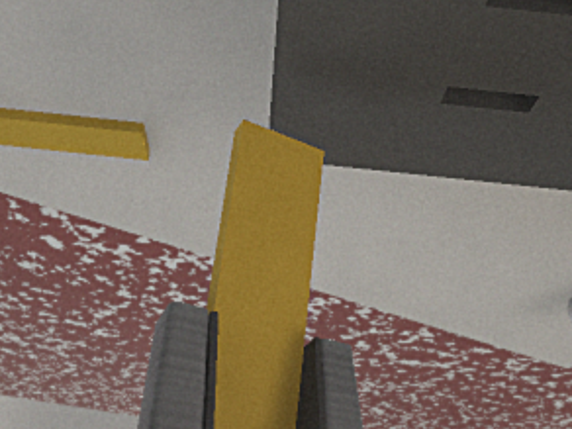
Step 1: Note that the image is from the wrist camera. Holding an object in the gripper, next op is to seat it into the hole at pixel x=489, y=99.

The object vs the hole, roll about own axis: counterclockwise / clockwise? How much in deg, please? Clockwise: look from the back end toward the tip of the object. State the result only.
Clockwise, 23 deg
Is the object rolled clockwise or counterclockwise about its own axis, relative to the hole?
Clockwise
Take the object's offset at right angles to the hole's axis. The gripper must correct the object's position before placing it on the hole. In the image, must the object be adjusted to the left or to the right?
To the right
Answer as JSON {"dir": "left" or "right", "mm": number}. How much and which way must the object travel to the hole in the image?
{"dir": "right", "mm": 41.2}
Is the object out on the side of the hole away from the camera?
No
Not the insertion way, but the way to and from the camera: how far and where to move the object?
8.3 mm farther from the camera
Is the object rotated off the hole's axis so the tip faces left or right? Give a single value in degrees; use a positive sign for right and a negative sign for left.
1
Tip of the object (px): (280, 140)
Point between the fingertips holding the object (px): (256, 336)
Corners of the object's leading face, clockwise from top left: (243, 118), (324, 150), (313, 160), (234, 130)
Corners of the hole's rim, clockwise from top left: (447, 86), (540, 96), (528, 112), (439, 103)
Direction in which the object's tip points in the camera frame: [0.12, -0.94, 0.32]
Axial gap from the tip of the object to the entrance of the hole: 15.3 mm
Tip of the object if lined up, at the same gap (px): (490, 163)
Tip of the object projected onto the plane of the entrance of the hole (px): (286, 77)
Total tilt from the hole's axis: 1 deg
